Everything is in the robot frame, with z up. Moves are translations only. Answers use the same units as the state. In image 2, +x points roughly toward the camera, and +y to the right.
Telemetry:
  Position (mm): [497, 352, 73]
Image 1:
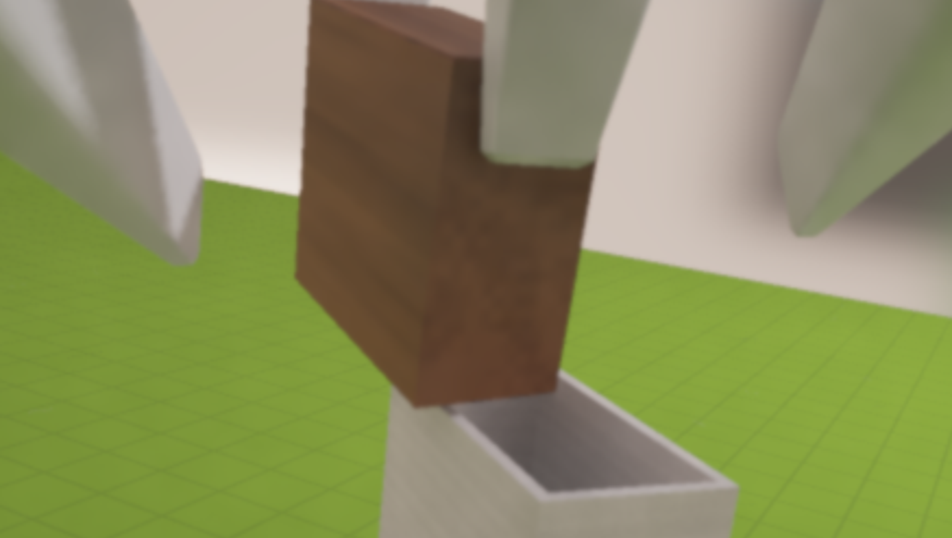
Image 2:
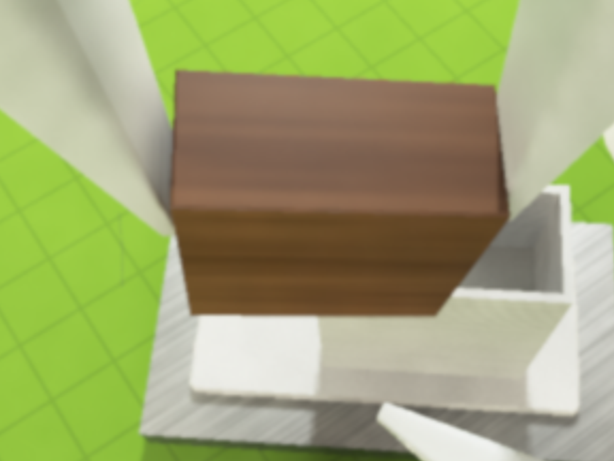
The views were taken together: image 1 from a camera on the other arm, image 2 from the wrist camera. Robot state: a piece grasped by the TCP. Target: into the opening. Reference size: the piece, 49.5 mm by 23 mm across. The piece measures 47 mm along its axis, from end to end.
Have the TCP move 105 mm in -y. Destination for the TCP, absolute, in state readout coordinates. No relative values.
[497, 247, 73]
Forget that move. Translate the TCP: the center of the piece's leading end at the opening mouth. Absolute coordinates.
[486, 379, 68]
